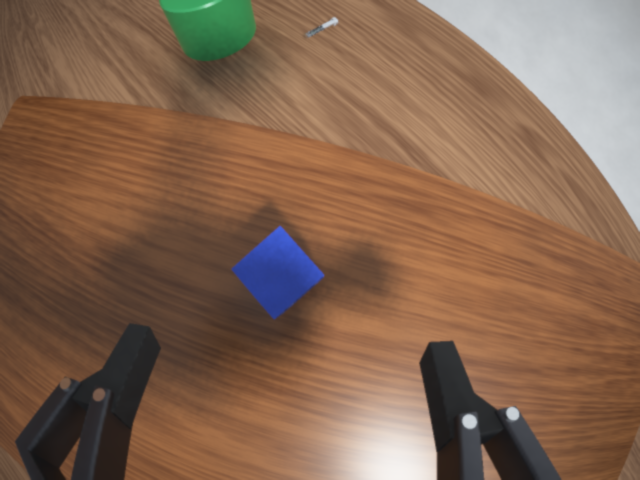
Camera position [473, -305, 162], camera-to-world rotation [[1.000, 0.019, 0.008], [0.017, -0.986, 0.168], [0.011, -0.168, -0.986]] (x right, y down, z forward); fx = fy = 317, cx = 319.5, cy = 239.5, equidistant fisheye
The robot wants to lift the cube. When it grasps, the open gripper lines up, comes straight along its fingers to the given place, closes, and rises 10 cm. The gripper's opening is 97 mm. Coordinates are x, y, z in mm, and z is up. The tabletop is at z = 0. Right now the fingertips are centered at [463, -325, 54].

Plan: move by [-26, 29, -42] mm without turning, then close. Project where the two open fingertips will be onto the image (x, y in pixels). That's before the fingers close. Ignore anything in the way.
[152, 266] and [341, 276]

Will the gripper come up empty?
No.

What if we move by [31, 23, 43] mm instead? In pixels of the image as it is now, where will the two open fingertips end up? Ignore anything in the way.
[185, 273] and [576, 281]

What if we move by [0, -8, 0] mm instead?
[156, 359] and [422, 375]

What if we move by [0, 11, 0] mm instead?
[156, 309] and [424, 323]

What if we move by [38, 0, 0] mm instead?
[255, 347] and [512, 344]
